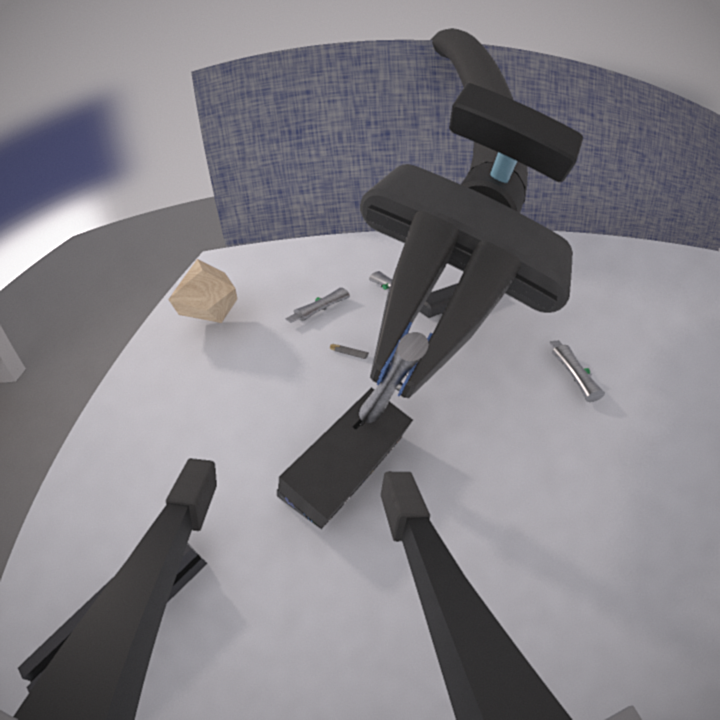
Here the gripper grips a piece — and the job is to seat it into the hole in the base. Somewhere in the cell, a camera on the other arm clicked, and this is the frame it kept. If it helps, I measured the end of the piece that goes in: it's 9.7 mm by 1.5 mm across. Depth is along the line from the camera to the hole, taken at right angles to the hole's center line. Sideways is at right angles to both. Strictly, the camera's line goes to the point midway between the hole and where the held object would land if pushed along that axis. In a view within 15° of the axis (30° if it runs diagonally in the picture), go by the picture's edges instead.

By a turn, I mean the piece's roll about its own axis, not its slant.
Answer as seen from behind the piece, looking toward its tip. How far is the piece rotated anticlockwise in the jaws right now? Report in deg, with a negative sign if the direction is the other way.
-9.1
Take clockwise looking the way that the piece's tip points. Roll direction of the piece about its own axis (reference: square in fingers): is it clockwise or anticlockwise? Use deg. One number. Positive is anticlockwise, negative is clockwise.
-9.1
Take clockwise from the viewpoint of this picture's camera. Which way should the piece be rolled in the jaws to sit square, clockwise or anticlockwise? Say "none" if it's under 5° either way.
Anticlockwise
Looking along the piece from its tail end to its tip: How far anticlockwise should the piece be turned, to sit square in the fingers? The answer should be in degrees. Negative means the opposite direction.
9.1
